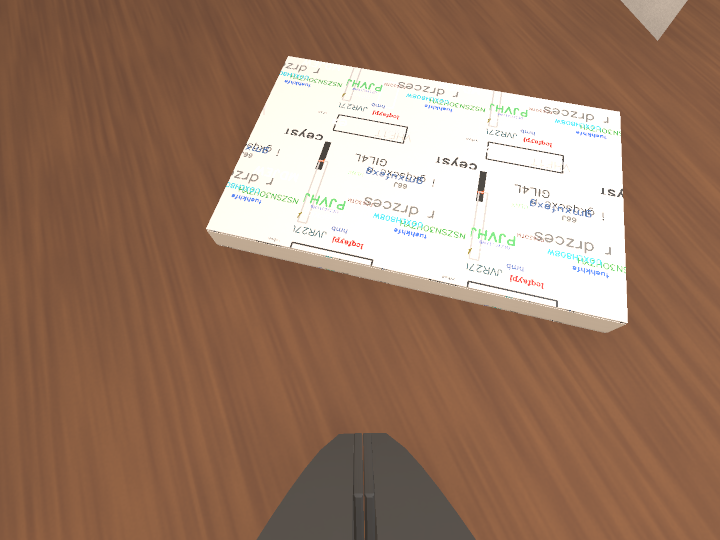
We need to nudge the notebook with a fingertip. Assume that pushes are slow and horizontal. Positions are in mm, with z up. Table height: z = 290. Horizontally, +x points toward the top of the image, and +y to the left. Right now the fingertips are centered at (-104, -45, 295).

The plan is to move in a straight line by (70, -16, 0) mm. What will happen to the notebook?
It slides along with almost no turn.

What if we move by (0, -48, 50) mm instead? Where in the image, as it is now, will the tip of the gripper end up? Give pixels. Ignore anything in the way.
(701, 476)

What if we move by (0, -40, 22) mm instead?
(555, 466)

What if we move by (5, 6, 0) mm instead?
(340, 438)

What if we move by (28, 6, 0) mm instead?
(343, 355)

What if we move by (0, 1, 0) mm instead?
(360, 461)
